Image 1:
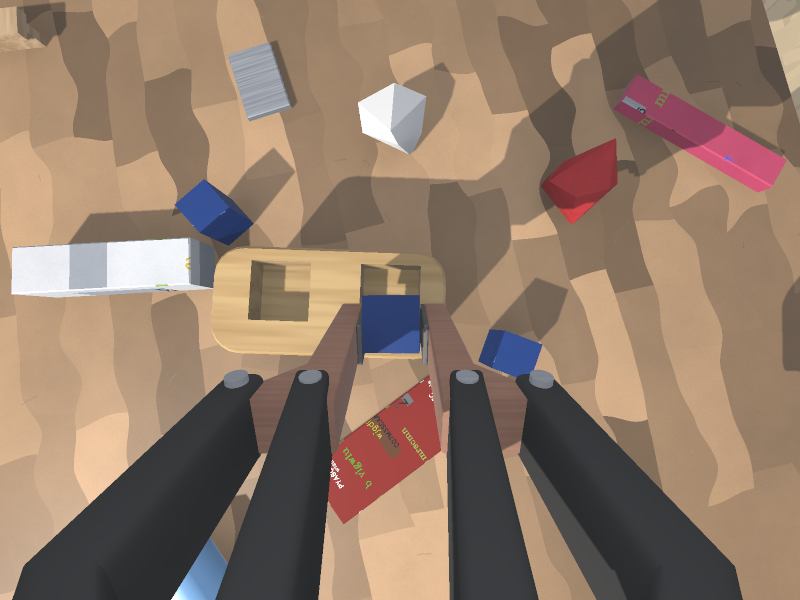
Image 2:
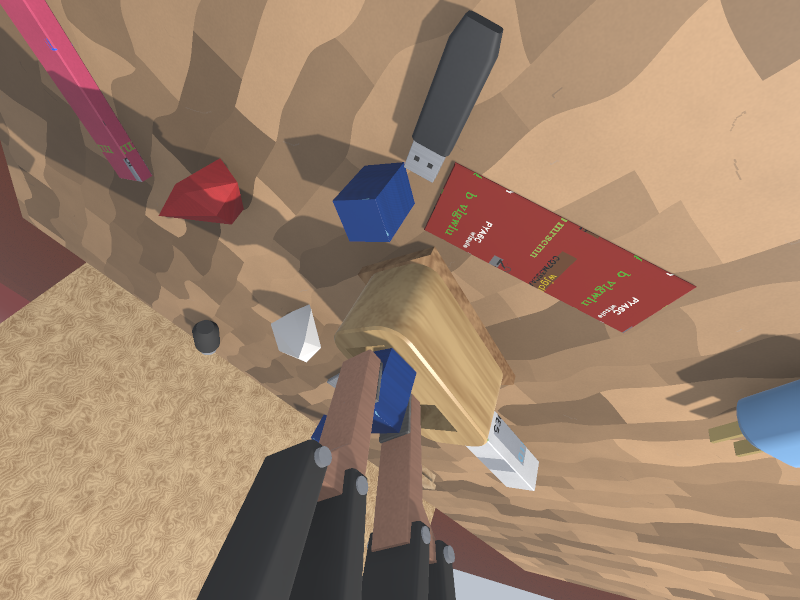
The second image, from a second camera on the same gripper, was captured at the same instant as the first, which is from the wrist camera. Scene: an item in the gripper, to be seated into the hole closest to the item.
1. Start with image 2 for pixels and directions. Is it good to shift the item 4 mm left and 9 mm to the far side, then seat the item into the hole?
No. Swing the item's back end 6° left, pivoting on its leading end. Then make that move, and push it straight in.
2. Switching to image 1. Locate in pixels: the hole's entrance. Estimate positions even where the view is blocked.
(389, 294)
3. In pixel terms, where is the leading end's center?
(396, 318)
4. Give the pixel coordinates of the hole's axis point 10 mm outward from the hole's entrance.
(389, 292)
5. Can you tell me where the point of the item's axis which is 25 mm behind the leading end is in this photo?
(391, 323)
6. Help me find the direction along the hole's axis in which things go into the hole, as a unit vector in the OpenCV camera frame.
[0.00, 0.06, 1.00]
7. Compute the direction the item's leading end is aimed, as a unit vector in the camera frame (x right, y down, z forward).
[0.07, -0.02, 1.00]
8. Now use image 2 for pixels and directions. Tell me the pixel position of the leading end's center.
(388, 363)
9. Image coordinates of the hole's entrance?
(378, 363)
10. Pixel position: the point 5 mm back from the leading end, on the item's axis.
(384, 373)
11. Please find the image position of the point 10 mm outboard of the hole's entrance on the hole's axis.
(369, 382)
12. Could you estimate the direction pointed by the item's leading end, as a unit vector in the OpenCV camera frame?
[0.27, -0.72, 0.63]
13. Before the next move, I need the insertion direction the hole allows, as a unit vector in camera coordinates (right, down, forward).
[0.37, -0.70, 0.61]
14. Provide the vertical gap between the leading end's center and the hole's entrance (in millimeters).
2 mm
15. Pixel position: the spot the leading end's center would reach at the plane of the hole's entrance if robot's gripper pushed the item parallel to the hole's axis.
(390, 358)
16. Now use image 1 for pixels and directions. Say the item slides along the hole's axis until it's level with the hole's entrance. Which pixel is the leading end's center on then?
(397, 318)
